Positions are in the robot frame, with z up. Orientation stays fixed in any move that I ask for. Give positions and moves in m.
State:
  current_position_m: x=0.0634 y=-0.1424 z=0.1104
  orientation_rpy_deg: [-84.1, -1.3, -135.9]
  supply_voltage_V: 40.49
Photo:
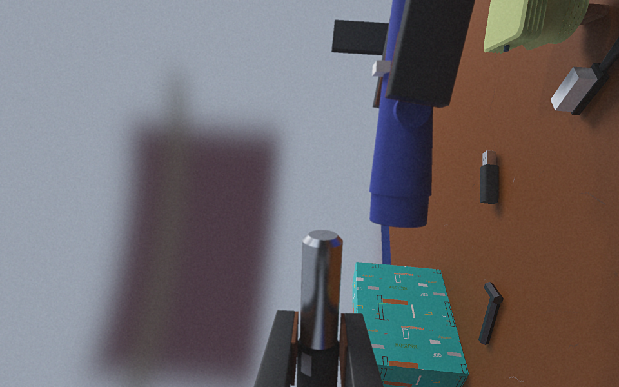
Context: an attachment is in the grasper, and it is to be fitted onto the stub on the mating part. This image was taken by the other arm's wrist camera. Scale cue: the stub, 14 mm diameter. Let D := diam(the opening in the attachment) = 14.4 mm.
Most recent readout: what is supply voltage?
40.49 V
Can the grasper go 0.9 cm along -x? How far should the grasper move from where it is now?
x=-0.0090 y=0.0000 z=0.0000
